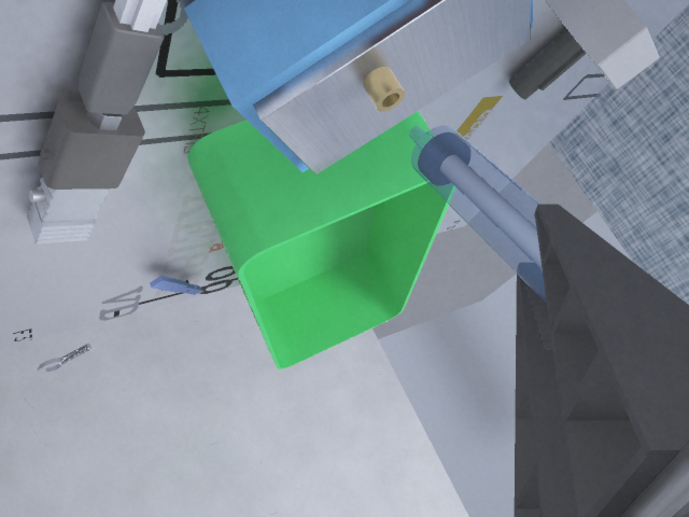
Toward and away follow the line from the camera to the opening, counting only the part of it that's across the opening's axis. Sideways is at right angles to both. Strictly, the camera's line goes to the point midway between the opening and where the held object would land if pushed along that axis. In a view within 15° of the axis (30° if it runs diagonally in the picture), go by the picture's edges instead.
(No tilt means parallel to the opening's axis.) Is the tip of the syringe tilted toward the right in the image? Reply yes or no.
no
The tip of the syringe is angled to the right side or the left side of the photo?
It is angled to the left side.
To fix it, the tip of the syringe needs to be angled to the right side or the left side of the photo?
It needs to be angled to the right side.
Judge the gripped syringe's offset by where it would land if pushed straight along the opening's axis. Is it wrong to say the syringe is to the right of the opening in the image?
No
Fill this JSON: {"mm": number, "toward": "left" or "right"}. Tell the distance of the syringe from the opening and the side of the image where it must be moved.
{"mm": 1.3, "toward": "left"}
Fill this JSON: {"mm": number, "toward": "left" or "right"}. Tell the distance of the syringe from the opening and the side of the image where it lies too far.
{"mm": 1.3, "toward": "right"}
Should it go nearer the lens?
Yes
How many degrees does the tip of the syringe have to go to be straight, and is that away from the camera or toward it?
18°, toward the camera
